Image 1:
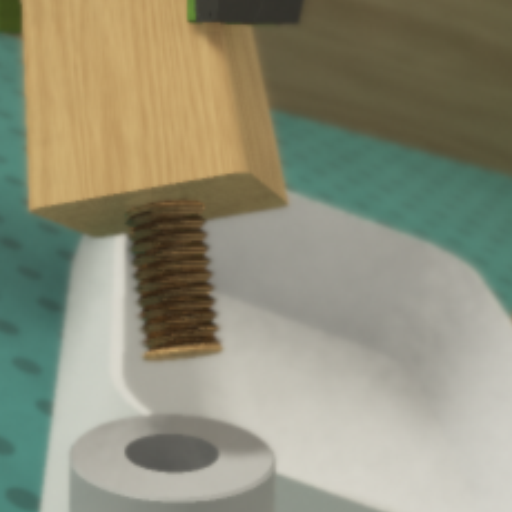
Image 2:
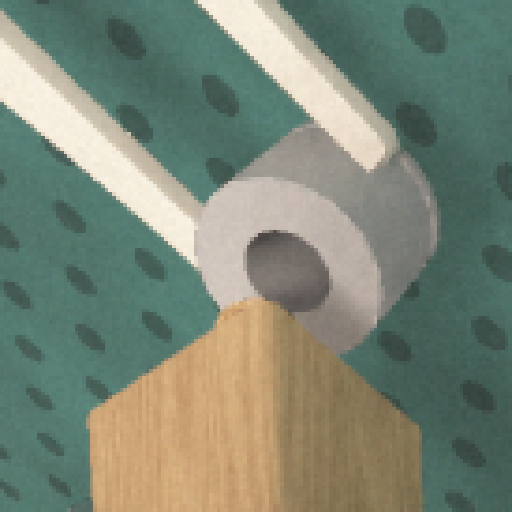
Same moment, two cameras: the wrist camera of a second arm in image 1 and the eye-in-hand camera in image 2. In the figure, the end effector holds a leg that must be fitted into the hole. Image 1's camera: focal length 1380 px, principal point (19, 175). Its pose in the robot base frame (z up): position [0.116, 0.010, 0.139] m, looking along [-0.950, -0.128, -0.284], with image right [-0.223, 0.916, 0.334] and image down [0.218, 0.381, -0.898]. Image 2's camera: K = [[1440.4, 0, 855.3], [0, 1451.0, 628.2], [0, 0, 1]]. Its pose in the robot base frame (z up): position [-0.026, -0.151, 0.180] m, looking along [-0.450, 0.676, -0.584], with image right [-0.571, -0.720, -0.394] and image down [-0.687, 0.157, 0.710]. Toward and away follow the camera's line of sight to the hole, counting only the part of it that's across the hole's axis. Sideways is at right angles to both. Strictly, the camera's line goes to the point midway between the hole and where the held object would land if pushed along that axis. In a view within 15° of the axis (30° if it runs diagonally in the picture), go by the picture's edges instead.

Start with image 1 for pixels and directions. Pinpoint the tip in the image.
(183, 356)
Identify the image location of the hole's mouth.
(171, 452)
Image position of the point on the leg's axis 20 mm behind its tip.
(162, 190)
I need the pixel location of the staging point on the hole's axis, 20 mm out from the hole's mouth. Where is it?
(172, 290)
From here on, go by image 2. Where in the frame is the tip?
(258, 330)
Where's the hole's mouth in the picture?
(287, 272)
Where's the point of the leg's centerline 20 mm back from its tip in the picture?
(262, 440)
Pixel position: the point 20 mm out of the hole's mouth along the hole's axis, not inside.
(215, 343)
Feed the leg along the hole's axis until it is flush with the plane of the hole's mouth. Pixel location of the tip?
(295, 291)
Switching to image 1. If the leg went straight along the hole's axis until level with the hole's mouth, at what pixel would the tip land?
(182, 445)
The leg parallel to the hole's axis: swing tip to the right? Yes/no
no
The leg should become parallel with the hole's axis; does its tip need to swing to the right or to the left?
left
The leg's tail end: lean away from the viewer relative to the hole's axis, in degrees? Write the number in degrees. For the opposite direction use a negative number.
24.9
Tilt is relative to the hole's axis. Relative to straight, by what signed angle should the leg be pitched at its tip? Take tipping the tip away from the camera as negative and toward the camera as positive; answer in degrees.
-24.9°
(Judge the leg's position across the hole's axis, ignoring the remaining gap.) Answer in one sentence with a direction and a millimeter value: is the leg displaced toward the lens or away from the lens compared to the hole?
It is displaced 2 mm away from the lens.
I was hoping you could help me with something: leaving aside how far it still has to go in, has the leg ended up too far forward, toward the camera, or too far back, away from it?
back
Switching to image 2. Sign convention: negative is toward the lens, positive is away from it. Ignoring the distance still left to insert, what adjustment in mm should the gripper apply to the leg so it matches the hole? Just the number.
-1
